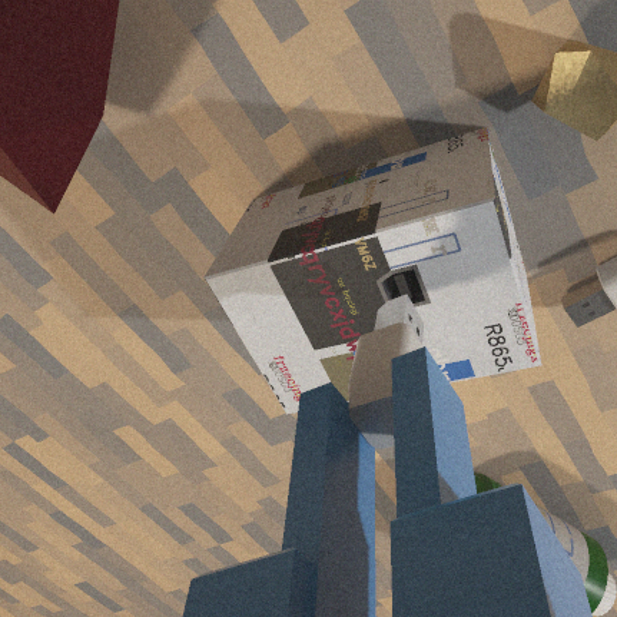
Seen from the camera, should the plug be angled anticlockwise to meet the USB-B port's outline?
No

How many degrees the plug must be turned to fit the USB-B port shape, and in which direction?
7.5° clockwise
